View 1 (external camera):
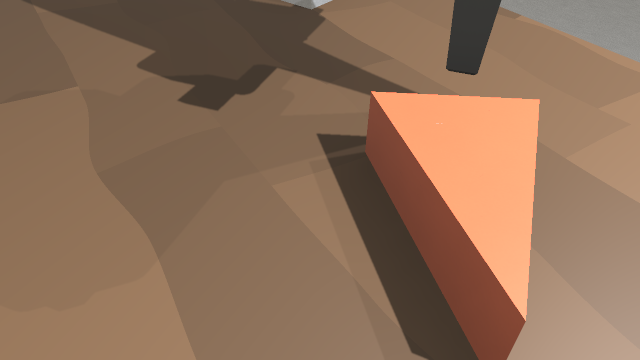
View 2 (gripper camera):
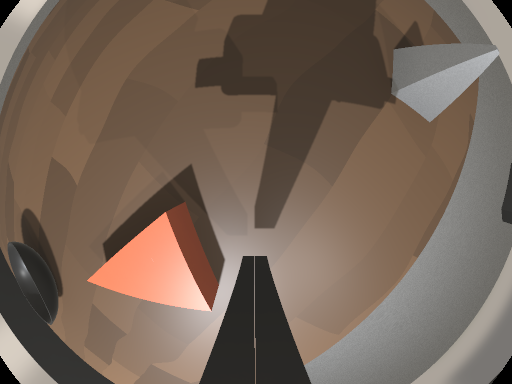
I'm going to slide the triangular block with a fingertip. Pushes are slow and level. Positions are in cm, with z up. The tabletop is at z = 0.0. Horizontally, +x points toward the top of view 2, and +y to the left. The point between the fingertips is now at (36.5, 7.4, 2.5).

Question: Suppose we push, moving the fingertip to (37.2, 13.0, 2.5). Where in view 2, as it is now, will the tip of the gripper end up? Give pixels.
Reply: (160, 250)

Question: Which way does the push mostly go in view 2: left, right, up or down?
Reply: left

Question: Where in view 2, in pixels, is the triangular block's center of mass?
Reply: (153, 264)

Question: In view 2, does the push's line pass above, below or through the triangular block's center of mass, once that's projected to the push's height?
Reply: Above it

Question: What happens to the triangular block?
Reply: It slides, and turns counterclockwise by about 10° (seen from above).

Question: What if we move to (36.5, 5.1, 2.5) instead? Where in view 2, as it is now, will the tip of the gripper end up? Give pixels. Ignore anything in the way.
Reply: (295, 264)

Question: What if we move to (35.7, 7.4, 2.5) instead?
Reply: (254, 277)

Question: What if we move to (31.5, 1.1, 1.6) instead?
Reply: (337, 309)

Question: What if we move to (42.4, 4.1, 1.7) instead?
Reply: (314, 158)

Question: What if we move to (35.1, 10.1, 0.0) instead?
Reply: (216, 265)

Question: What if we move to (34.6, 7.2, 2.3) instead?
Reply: (258, 290)
